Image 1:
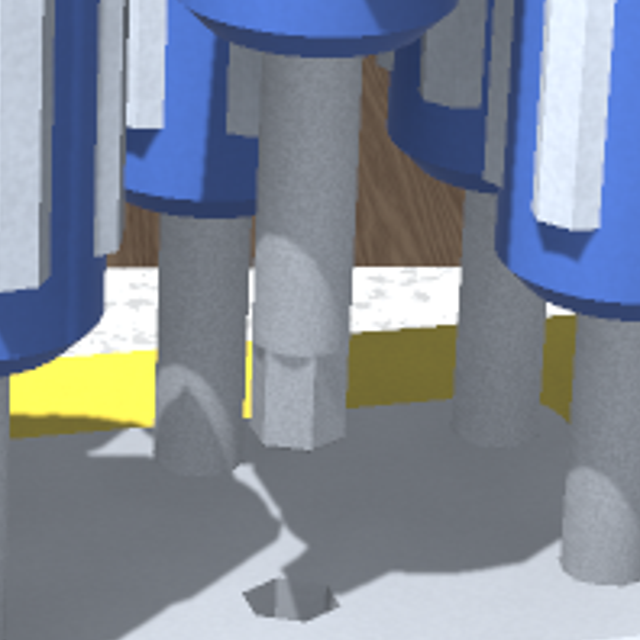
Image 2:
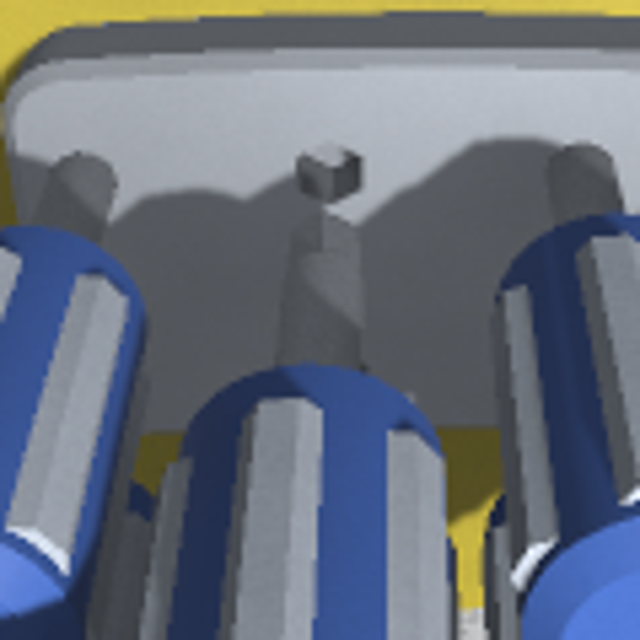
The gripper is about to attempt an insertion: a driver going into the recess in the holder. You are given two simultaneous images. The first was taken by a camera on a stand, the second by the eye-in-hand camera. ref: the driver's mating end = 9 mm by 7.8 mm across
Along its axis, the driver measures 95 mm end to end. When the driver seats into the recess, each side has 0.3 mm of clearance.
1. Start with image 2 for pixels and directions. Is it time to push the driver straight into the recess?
Yes. It's lined up and straight, so slide it straight in.
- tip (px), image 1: (296, 435)
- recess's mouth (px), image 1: (291, 599)
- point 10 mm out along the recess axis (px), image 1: (295, 504)
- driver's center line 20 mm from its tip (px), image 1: (305, 236)
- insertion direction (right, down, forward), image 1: [-0.07, 0.93, 0.36]
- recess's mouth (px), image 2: (329, 173)
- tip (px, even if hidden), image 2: (325, 240)
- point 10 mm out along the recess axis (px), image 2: (327, 211)
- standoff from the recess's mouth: 17.0 mm
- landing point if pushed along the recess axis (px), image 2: (330, 174)
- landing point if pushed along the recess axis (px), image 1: (289, 599)
